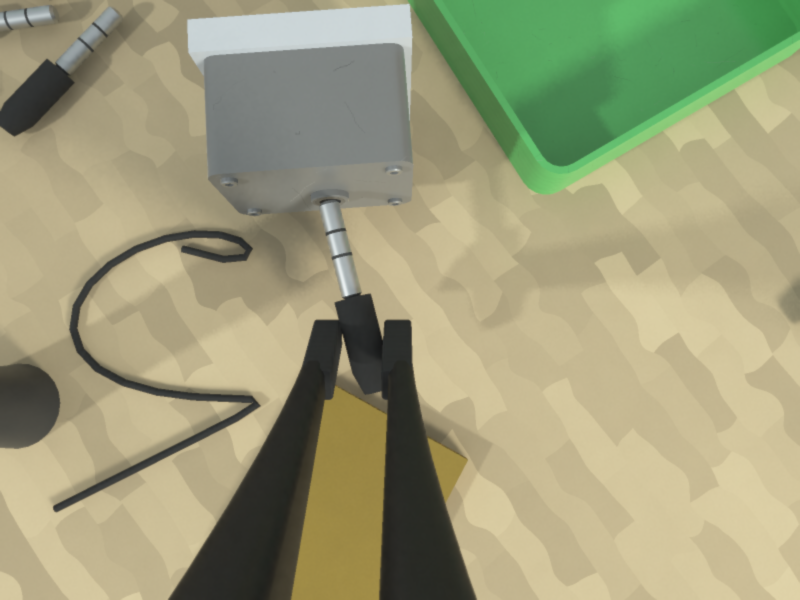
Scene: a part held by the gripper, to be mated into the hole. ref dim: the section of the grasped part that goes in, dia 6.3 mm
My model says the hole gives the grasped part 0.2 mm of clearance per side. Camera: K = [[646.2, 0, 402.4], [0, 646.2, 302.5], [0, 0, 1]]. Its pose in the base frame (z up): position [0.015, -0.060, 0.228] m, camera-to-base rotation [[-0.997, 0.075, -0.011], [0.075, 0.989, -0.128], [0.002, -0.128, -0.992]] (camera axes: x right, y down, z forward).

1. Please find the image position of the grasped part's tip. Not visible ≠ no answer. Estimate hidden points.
(328, 202)
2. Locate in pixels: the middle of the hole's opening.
(330, 201)
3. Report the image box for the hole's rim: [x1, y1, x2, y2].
[319, 198, 341, 204]
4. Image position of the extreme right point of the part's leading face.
(335, 200)
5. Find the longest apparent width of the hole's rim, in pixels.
22 px
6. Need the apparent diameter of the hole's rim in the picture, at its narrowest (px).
6 px
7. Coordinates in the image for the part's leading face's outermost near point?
(328, 200)
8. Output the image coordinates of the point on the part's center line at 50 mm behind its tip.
(368, 362)
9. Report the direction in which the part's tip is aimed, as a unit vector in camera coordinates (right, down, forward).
[-0.25, -0.97, 0.02]
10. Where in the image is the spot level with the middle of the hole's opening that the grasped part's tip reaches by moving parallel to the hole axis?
(327, 196)
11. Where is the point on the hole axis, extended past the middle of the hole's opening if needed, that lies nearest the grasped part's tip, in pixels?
(330, 207)
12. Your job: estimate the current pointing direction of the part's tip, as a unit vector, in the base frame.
[0.18, -0.98, 0.10]
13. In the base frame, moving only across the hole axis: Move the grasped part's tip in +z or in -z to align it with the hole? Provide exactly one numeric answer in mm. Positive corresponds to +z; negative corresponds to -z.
-5.7
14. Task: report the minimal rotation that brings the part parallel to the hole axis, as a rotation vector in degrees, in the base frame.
[6, 0, -10]
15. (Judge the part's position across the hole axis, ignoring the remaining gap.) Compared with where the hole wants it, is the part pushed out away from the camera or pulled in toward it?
Pulled in
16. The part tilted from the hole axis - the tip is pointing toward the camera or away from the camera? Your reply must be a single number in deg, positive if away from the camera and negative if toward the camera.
-5
